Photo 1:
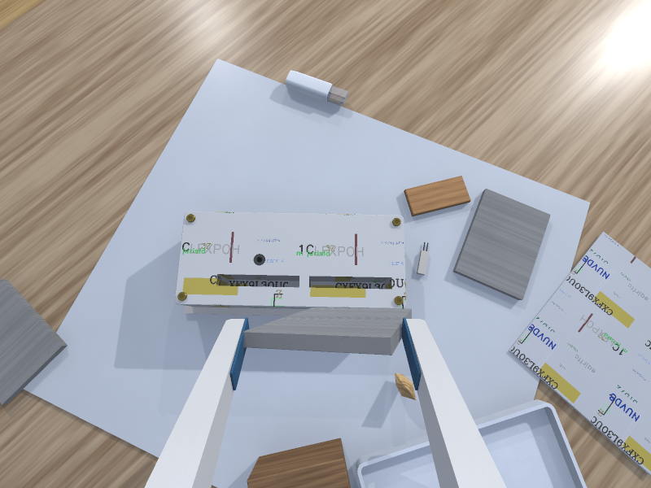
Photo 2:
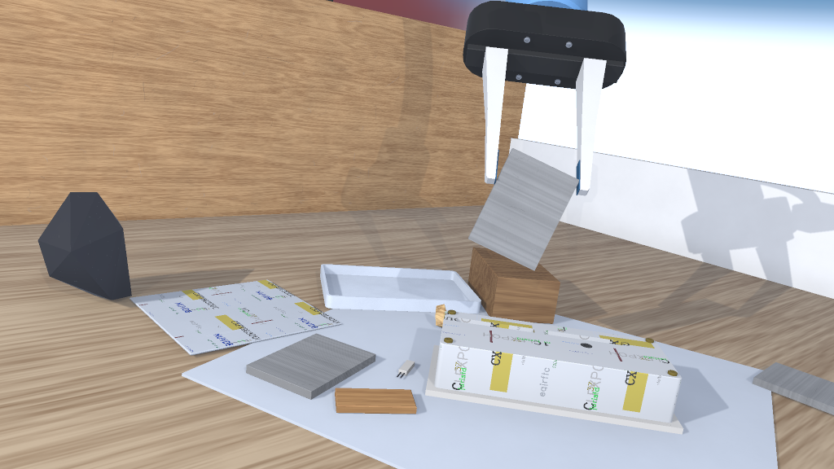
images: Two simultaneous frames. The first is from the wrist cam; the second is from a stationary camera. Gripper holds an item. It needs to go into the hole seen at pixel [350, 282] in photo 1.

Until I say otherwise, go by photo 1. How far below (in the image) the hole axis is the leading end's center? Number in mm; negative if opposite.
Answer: 22

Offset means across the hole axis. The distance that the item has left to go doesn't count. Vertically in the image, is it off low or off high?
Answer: Low

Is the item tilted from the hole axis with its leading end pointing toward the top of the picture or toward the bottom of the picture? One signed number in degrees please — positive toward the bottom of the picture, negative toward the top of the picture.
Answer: -10

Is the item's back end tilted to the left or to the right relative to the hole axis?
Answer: left

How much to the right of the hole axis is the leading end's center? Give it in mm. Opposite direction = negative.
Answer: 2

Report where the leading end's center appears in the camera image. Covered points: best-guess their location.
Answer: (360, 313)

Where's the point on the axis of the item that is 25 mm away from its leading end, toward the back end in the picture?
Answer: (348, 320)

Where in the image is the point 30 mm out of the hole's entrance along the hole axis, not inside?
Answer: (353, 276)

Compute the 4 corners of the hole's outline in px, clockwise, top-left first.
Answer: (309, 275), (391, 277), (392, 289), (308, 287)

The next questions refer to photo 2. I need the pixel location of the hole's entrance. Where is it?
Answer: (495, 325)

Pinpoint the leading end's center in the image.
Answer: (501, 254)

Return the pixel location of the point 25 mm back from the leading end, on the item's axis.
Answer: (515, 224)

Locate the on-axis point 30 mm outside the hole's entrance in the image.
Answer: (501, 286)

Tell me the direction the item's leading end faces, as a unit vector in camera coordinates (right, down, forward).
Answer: [-0.43, 0.90, 0.07]

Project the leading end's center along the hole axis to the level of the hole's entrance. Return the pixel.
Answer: (491, 314)

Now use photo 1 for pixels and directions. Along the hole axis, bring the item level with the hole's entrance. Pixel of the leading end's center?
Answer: (353, 315)

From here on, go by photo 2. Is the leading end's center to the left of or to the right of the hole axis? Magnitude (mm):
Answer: left, 4 mm
